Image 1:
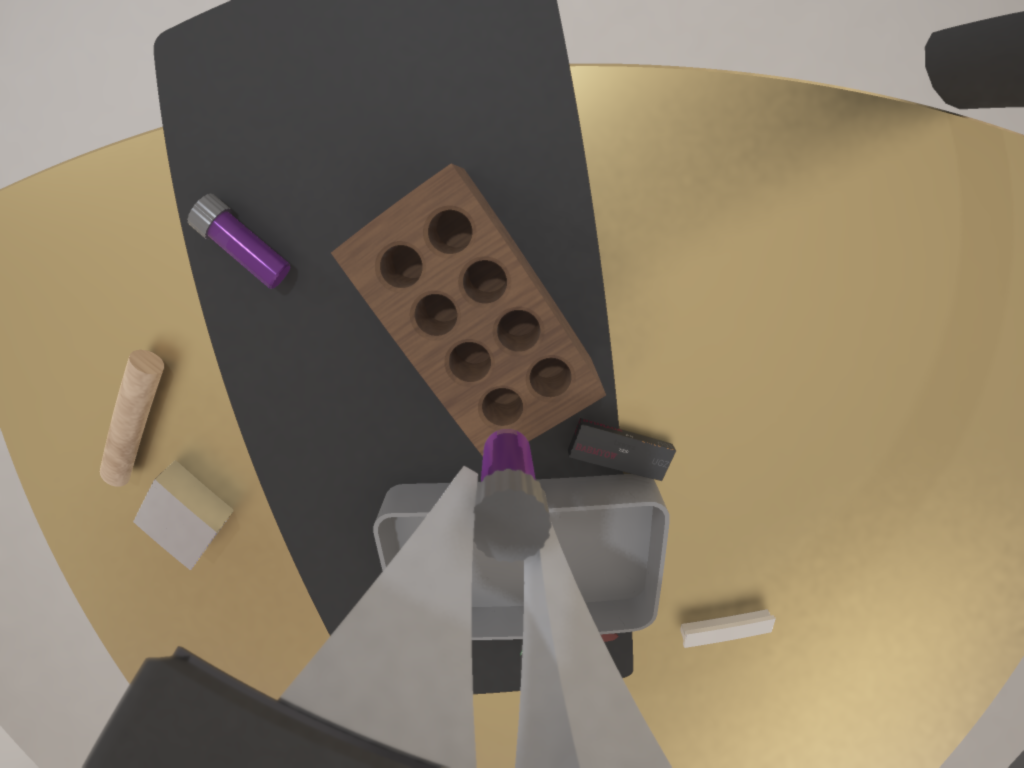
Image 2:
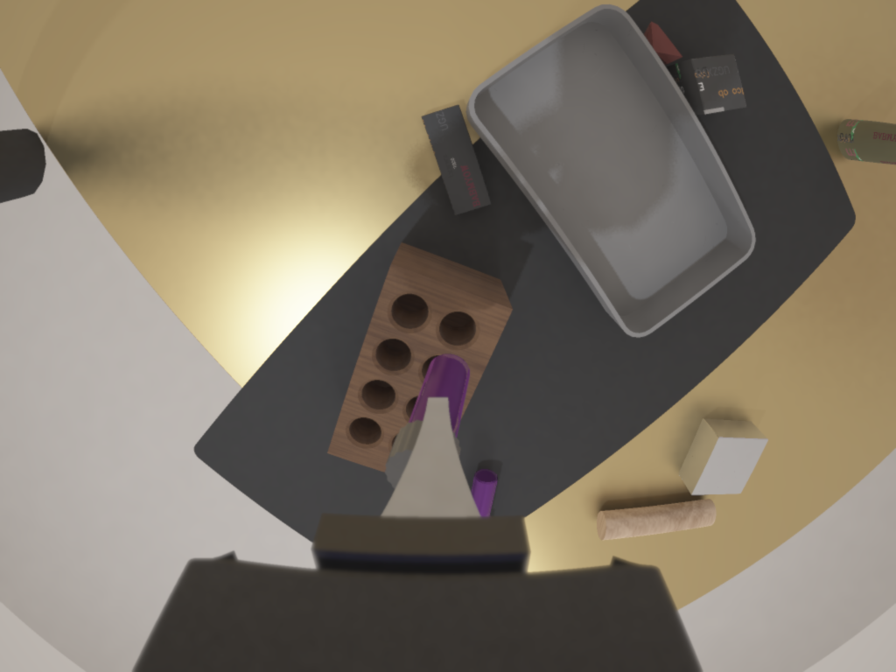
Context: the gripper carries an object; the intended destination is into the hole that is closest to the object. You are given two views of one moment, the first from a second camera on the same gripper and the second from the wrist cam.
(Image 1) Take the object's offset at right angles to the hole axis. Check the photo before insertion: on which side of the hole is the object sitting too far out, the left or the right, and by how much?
The right, 2.5 mm

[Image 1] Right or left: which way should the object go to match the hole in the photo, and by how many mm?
Left, 2.5 mm

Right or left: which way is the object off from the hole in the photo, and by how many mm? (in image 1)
Right, 2.5 mm

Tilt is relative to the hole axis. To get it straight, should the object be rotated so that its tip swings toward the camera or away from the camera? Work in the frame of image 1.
Toward the camera

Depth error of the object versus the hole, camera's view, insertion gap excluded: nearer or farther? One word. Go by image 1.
nearer
